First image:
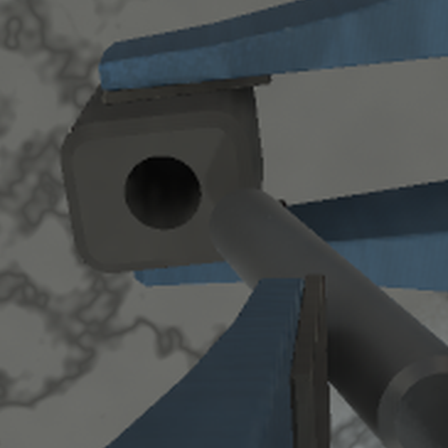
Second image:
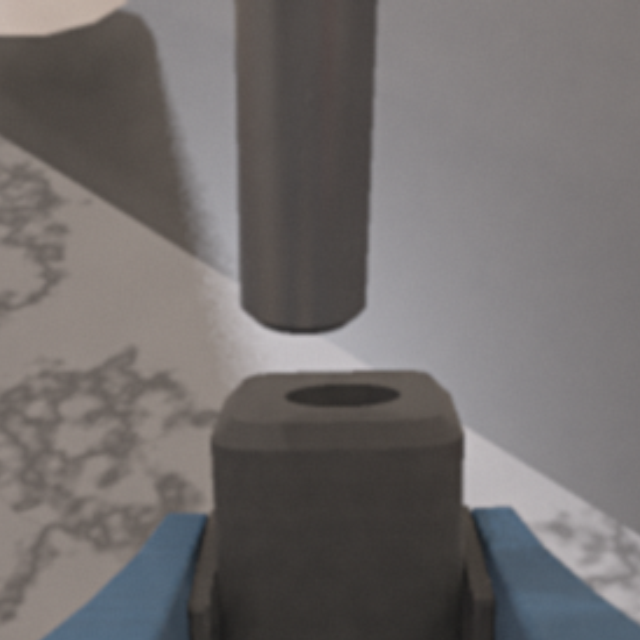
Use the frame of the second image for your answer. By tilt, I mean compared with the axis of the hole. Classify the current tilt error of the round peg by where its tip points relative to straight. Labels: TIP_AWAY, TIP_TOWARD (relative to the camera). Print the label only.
TIP_AWAY
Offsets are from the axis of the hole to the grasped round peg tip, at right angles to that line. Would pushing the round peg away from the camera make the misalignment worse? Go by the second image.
No
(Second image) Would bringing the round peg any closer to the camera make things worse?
Yes
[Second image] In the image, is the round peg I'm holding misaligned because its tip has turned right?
No
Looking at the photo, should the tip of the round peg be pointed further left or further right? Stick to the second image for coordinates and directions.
It should be pointed further right.
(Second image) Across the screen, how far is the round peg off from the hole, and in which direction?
3 mm to the left
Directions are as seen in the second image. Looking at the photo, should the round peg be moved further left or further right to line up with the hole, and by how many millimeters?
Further right, 3 mm
